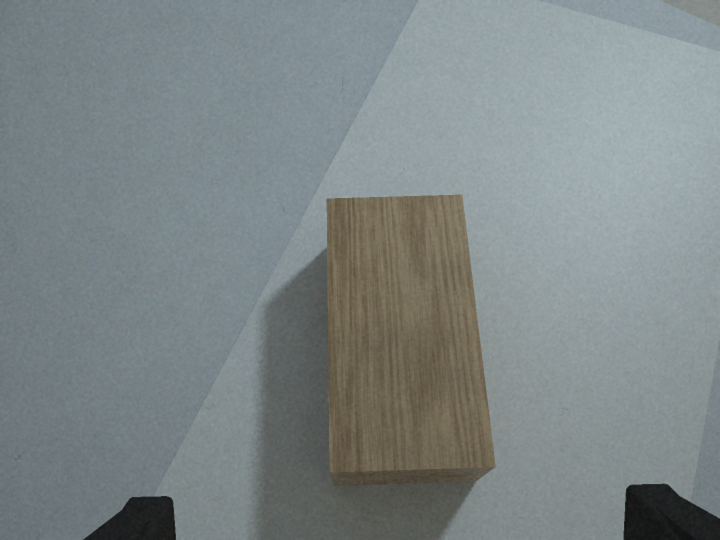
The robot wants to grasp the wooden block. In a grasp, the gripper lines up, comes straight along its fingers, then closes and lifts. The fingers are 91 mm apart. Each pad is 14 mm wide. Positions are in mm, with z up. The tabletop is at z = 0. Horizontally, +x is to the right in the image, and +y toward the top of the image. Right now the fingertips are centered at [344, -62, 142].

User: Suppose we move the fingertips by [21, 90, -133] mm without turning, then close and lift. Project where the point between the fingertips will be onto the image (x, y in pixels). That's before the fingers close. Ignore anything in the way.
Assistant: [424, 332]

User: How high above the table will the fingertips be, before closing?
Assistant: 9 mm

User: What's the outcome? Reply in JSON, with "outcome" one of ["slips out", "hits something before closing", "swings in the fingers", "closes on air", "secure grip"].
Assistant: {"outcome": "secure grip"}

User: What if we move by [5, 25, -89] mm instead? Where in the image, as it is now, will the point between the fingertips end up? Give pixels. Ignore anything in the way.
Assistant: [398, 466]

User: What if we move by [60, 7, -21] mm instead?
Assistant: [646, 499]
